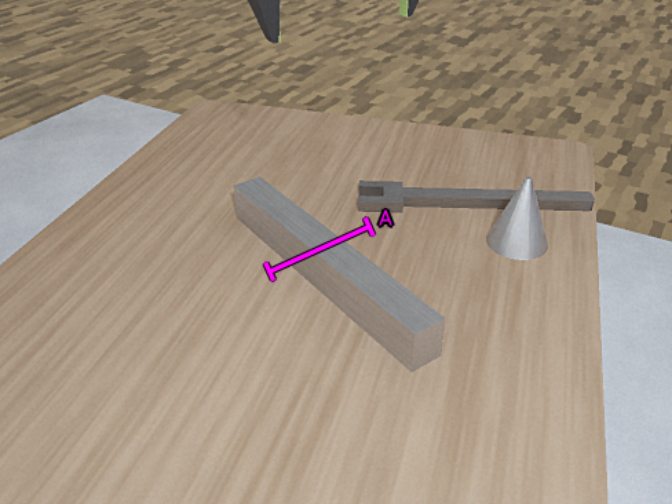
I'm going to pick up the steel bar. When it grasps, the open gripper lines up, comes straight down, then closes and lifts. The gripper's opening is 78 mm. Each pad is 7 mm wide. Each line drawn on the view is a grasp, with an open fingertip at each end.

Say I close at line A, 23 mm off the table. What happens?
It's held firmly, and lifts cleanly.
